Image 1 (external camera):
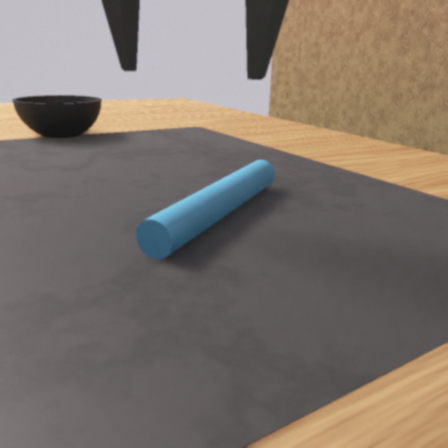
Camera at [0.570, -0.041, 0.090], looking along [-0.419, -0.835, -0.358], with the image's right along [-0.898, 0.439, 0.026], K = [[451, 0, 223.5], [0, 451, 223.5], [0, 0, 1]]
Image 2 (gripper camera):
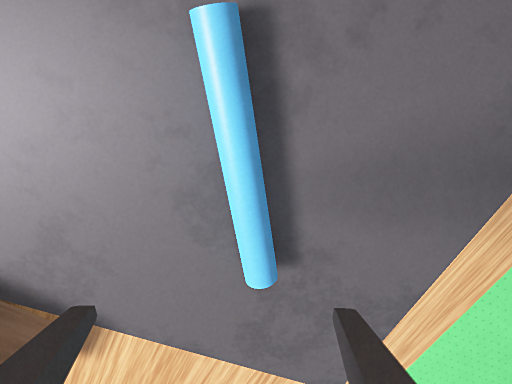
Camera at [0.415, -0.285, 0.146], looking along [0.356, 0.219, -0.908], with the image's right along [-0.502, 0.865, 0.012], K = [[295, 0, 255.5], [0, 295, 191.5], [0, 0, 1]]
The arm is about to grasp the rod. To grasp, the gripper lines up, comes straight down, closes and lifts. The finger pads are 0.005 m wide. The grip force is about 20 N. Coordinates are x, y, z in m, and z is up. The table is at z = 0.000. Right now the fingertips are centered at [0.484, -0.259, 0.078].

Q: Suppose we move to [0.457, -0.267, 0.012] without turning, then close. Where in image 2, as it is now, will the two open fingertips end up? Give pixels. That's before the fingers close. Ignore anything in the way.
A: [164, 159] and [319, 162]

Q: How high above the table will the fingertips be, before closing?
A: 0.012 m

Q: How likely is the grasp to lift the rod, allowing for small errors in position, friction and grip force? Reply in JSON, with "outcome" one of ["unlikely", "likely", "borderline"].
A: {"outcome": "borderline"}

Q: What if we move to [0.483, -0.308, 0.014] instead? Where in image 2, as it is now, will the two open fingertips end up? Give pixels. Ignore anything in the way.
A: [58, 165] and [216, 168]

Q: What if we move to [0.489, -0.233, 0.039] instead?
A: [189, 272] and [350, 274]

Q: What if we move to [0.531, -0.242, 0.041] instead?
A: [136, 326] and [285, 327]

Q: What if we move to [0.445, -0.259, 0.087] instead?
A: [128, 234] and [439, 239]
